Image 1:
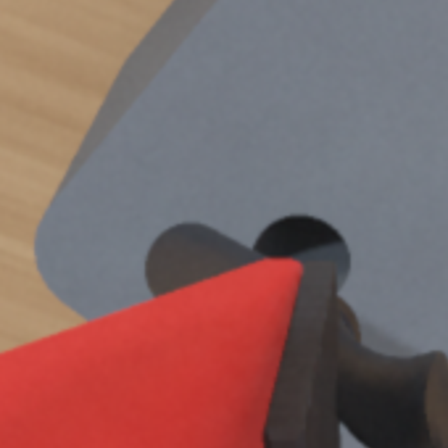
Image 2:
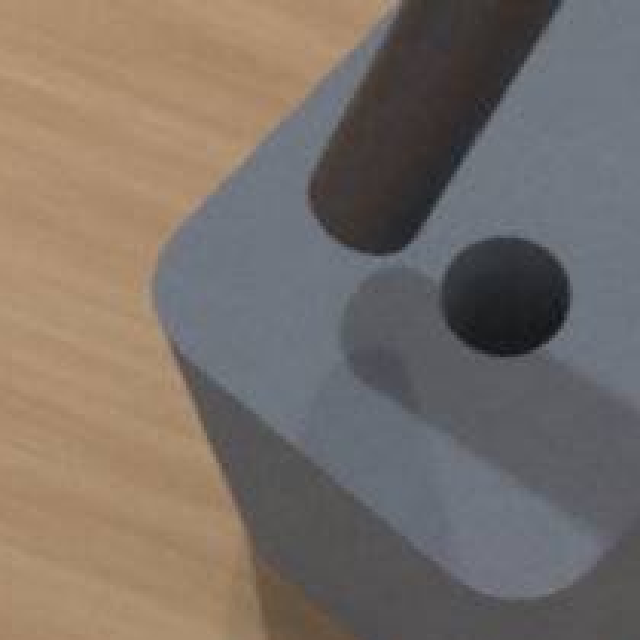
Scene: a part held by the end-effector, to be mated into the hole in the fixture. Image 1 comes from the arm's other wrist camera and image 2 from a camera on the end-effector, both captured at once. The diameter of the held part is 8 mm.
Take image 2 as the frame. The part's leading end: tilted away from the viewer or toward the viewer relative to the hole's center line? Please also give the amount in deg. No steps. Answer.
9° toward
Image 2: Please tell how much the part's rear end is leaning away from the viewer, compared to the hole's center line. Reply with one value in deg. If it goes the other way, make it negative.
9
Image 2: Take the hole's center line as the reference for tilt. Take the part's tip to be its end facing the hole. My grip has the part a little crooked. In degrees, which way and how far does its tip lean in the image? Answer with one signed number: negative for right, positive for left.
25°
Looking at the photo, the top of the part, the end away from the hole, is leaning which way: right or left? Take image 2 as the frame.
right
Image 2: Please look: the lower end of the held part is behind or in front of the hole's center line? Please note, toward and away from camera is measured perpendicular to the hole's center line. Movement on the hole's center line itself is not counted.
behind
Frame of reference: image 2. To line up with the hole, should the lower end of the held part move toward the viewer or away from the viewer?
toward
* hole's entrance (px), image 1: (301, 261)
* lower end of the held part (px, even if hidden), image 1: (186, 265)
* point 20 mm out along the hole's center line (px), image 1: (284, 354)
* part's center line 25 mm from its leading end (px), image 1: (280, 323)
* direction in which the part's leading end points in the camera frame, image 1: [-0.41, -0.23, 0.88]
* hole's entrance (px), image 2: (505, 296)
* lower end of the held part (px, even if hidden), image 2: (360, 211)
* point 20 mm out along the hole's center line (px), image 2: (499, 154)
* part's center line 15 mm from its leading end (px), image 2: (444, 67)
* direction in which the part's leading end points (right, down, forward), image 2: [-0.41, 0.39, 0.83]
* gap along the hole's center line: 0.0074 m
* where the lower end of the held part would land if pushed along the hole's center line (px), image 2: (369, 260)
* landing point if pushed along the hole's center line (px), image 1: (196, 234)
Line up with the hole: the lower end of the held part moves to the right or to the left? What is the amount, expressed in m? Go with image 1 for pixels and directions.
0.0098 m right
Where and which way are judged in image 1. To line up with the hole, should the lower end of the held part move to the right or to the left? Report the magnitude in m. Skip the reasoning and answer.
0.0098 m right
